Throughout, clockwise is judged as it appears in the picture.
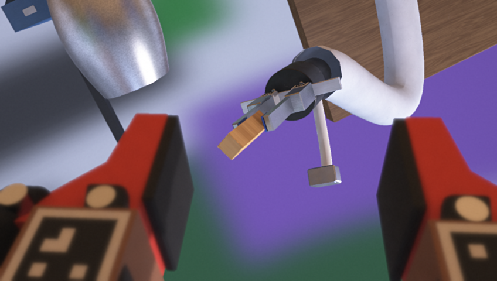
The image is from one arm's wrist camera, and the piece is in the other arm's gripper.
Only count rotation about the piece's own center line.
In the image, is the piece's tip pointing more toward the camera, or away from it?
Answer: toward
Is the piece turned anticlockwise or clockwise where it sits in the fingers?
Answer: anticlockwise
